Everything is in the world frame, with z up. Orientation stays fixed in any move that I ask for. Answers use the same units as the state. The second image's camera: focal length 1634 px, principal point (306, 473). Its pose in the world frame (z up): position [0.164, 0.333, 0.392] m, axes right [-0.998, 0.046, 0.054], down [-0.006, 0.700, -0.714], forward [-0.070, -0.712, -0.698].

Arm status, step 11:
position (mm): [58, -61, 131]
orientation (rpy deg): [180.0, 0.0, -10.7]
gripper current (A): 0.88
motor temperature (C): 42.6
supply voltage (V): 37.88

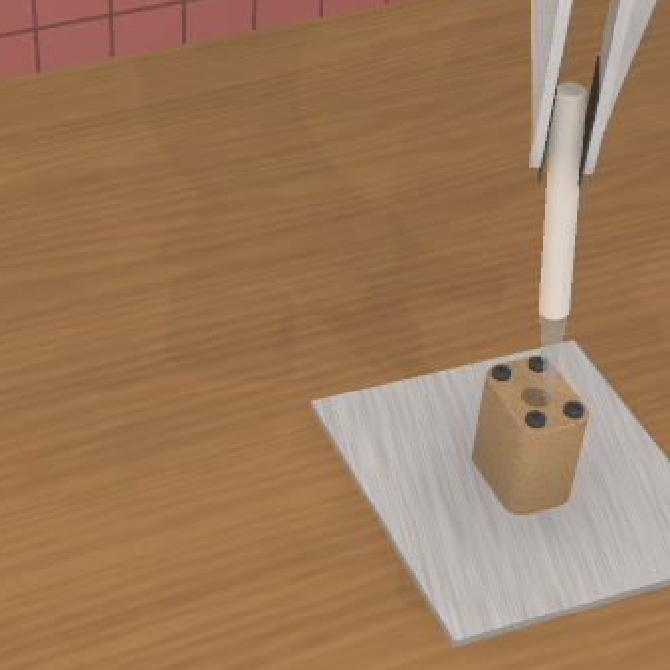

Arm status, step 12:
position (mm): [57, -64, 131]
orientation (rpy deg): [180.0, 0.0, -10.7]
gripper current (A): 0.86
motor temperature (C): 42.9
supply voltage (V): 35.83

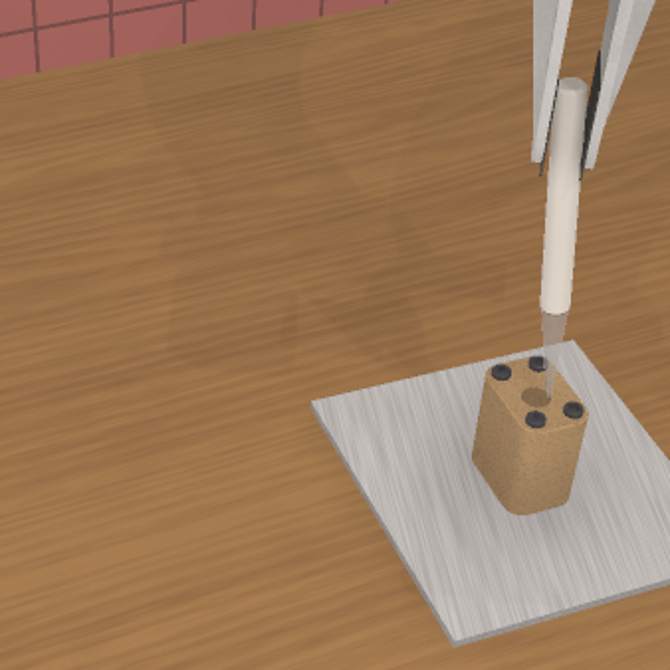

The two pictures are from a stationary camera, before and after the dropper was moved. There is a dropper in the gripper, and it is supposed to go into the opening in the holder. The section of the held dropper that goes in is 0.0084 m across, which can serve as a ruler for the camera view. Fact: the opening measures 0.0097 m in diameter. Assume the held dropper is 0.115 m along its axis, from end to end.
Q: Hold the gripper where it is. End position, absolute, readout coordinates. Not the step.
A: [57, -64, 131]
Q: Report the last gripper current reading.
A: 0.86 A
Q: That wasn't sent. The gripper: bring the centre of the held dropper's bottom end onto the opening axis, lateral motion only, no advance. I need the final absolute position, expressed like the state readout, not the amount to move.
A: [61, -64, 131]
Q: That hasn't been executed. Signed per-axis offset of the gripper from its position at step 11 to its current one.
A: [-1, -3, 0]
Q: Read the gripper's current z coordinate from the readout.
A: 131 mm
